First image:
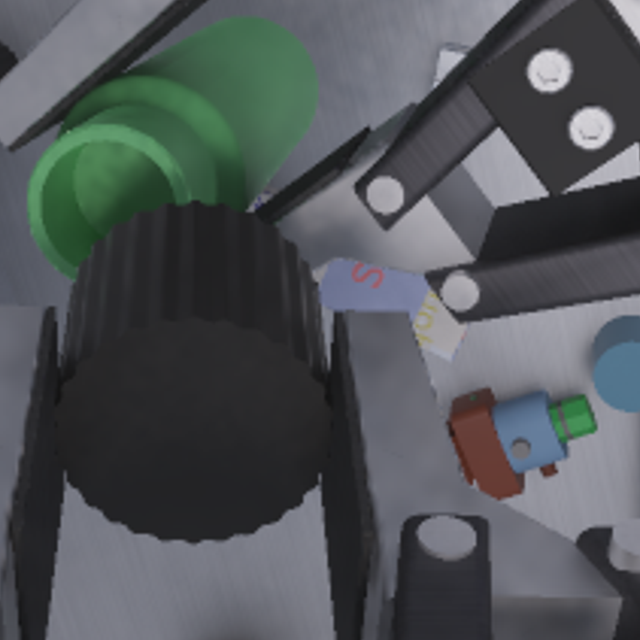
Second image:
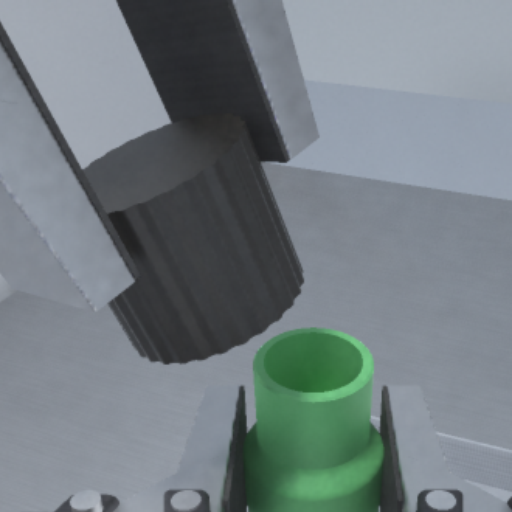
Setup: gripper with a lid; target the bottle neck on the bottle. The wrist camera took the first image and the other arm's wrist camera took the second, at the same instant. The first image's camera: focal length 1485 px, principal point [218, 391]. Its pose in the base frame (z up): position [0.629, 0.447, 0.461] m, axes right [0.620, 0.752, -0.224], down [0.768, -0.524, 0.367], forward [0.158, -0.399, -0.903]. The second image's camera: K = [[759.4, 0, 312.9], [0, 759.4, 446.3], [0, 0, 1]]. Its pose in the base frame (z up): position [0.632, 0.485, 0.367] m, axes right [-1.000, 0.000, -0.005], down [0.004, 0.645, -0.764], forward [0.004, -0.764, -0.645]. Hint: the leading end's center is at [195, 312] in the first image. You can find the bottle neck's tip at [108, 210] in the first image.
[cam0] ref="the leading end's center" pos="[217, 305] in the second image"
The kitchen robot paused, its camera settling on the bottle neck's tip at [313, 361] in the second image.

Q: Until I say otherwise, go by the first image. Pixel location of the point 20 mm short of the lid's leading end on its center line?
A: [193, 419]
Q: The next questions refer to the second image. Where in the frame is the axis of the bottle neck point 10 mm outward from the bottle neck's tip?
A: [313, 311]
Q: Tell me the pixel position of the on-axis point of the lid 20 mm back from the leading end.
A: [156, 182]
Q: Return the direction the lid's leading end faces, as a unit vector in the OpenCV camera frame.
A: [0.33, 0.71, 0.63]
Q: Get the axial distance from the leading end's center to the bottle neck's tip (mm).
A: 15 mm
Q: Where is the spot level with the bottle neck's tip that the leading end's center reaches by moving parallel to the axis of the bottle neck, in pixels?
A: [225, 382]
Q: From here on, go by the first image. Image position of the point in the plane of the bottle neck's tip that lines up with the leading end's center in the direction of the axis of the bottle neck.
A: [219, 277]
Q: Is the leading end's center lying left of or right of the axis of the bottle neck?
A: right
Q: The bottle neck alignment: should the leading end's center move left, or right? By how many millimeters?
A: left, 14 mm
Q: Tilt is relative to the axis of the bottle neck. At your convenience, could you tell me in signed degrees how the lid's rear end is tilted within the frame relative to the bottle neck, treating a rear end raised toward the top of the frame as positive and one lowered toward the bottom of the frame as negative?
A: -15.7°
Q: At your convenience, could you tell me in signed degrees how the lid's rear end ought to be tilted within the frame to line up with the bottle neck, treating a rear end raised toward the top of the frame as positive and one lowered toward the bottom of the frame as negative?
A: +15.7°
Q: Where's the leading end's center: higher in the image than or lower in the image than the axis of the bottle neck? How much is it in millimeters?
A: lower, 8 mm
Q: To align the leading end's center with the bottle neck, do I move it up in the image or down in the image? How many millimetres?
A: up, 8 mm
